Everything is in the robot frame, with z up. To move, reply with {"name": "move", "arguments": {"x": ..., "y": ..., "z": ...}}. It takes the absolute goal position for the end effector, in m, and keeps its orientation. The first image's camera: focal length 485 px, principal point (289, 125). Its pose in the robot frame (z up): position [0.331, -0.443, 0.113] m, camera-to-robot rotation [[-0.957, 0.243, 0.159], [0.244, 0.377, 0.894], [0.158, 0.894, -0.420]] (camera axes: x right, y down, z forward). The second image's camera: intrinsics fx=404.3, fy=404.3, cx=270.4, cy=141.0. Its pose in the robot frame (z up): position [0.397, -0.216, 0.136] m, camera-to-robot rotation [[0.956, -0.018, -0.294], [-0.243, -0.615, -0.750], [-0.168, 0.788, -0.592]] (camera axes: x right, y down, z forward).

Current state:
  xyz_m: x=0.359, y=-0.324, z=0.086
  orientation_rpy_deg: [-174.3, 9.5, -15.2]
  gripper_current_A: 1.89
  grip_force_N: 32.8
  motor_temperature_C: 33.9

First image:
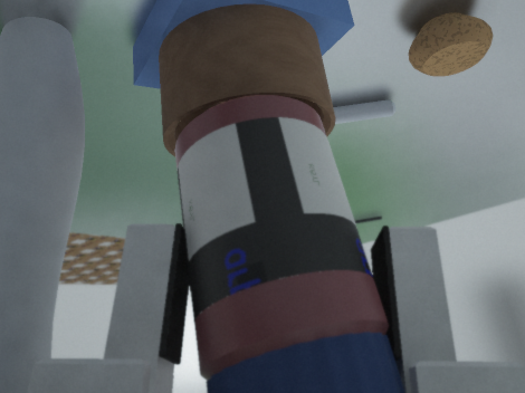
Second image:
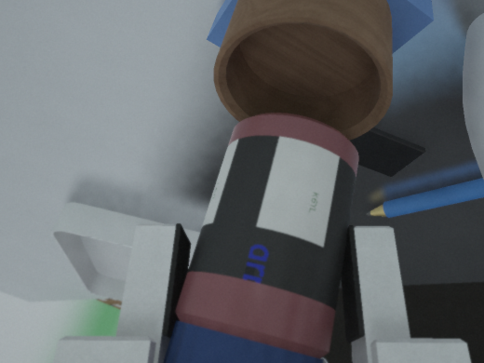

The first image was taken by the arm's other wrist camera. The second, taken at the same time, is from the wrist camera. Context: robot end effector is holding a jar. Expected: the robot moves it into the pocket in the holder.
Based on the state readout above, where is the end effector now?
x=0.359, y=-0.324, z=0.086

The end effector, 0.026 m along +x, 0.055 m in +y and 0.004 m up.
{"name": "move", "arguments": {"x": 0.385, "y": -0.269, "z": 0.090}}
